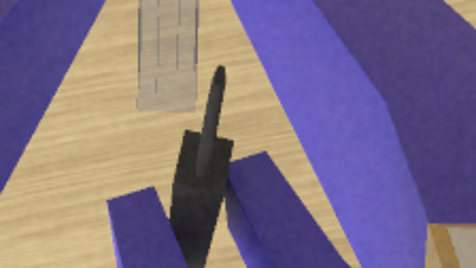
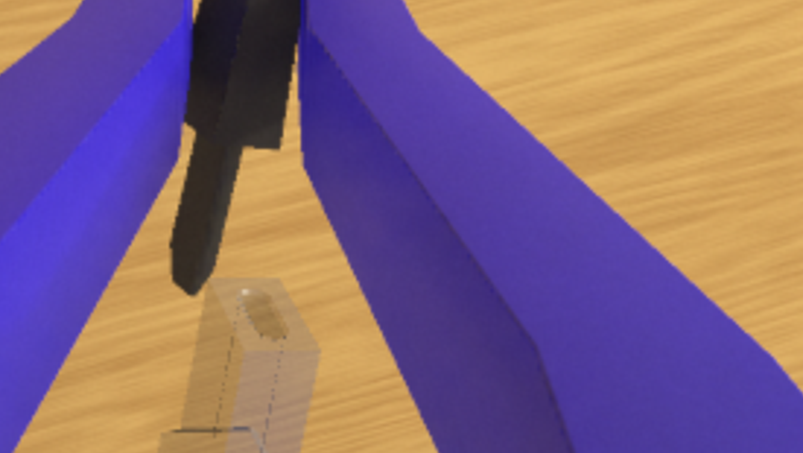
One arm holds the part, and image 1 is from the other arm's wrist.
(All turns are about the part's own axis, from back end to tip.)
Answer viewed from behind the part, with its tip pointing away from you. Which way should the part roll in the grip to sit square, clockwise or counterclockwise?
Clockwise
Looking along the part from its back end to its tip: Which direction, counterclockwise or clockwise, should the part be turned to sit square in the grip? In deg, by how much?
Clockwise, 28.3°
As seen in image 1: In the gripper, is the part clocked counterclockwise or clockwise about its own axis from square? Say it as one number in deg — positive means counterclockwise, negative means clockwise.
-28.3
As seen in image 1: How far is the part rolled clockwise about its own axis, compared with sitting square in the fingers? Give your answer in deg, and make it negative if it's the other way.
28.3
